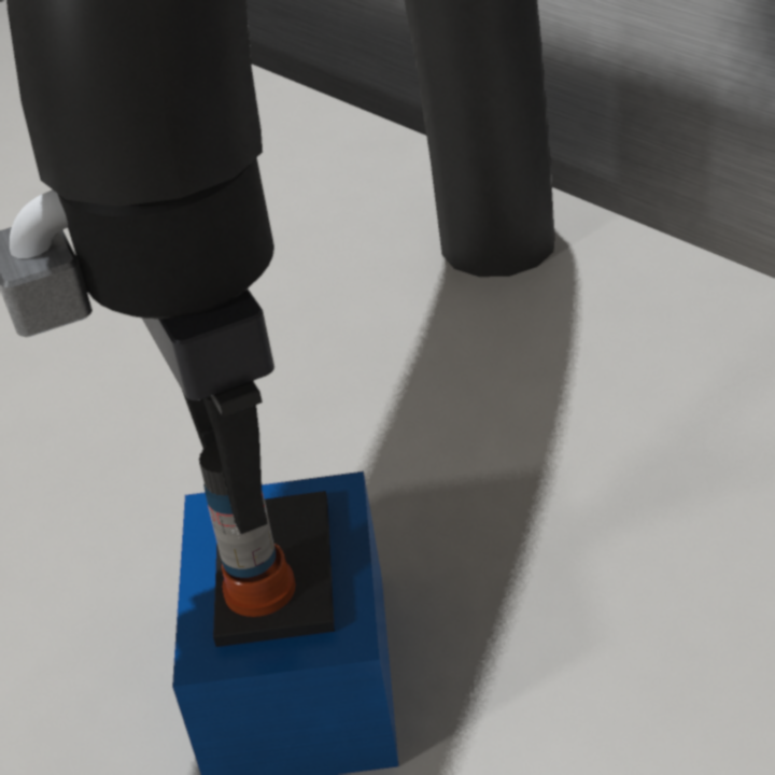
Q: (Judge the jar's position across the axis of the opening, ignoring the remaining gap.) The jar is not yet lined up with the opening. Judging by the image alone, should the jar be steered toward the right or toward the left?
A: Toward the right
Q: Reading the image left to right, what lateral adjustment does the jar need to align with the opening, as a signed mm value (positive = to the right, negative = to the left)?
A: +1.2 mm
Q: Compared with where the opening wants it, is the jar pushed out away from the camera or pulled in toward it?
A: Pulled in
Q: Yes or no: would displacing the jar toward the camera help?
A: No
